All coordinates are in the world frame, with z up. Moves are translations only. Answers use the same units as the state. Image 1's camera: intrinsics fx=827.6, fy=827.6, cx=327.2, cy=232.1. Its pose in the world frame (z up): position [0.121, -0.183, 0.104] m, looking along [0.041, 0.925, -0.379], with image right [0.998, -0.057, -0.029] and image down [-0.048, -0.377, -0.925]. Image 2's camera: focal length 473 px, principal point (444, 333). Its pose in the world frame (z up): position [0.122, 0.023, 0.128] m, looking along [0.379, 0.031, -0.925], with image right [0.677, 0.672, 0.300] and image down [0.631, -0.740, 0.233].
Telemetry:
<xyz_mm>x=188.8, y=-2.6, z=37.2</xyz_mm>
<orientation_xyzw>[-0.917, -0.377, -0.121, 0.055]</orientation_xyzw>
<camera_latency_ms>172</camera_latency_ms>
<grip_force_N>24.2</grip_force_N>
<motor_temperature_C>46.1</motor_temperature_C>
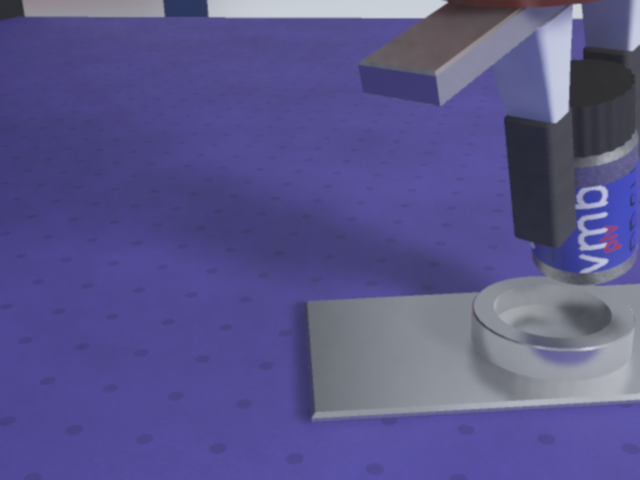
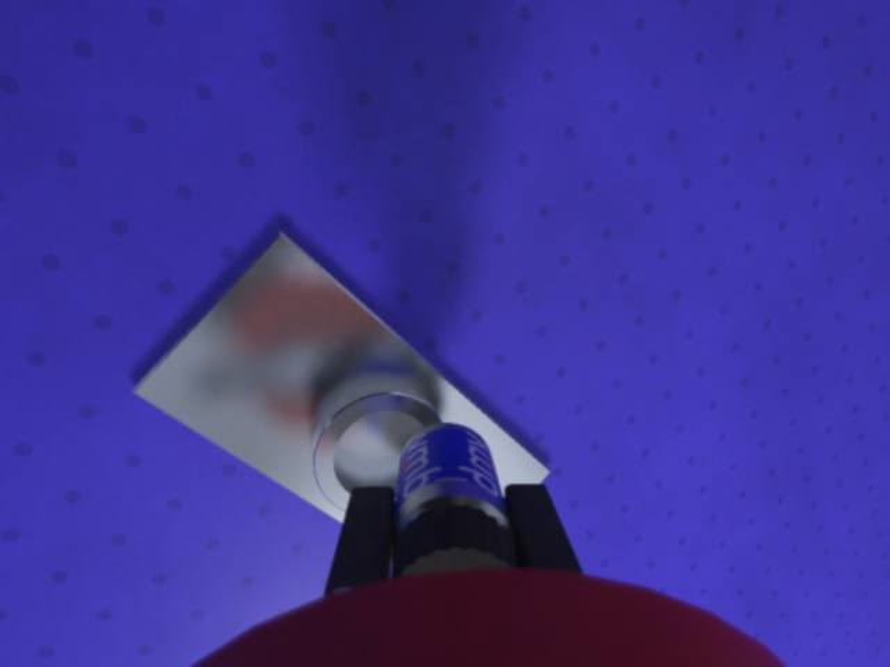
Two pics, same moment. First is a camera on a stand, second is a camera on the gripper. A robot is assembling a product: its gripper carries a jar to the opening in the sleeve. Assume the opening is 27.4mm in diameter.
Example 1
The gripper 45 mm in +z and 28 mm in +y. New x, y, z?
x=188.8, y=25.4, z=82.2
